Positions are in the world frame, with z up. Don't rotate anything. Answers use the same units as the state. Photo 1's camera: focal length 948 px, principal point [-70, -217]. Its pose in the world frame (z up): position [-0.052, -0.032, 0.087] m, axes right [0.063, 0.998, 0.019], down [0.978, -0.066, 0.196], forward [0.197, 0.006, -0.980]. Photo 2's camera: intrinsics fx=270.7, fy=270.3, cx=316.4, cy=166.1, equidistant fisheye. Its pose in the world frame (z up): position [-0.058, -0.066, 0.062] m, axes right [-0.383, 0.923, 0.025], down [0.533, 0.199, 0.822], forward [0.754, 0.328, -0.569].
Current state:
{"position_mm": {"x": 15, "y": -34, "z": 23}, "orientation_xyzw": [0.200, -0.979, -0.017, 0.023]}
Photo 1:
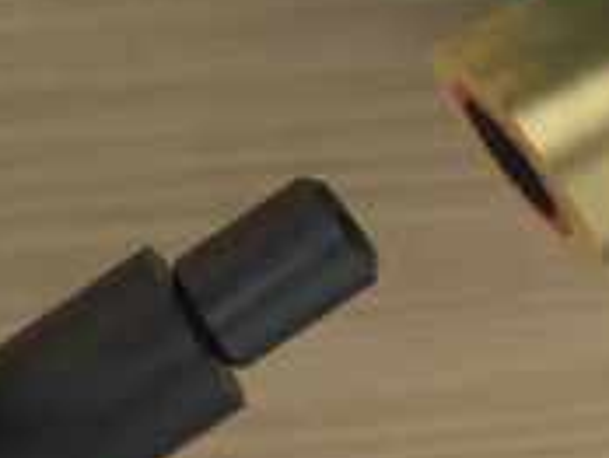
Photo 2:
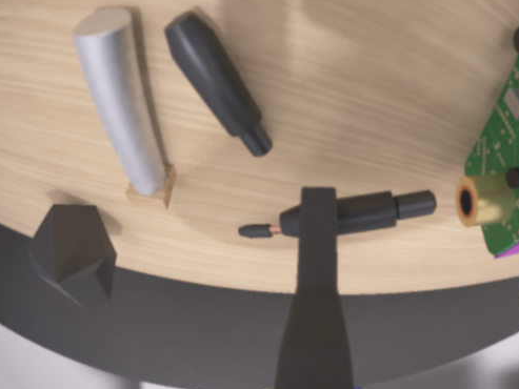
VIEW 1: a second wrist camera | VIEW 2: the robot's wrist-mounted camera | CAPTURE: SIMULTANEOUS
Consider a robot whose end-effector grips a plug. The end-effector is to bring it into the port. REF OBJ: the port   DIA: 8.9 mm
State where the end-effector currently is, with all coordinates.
{"x": 15, "y": -34, "z": 23}

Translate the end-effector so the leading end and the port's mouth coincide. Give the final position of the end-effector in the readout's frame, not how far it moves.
{"x": 10, "y": -24, "z": 25}
